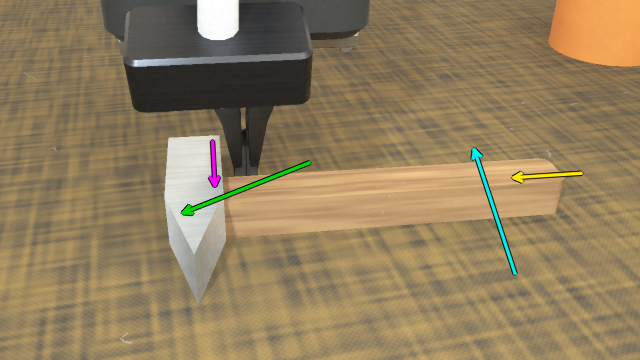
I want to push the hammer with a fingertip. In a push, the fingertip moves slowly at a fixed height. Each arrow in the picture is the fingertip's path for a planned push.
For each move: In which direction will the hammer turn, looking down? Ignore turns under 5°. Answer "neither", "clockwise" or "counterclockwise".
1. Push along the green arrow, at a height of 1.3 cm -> clockwise
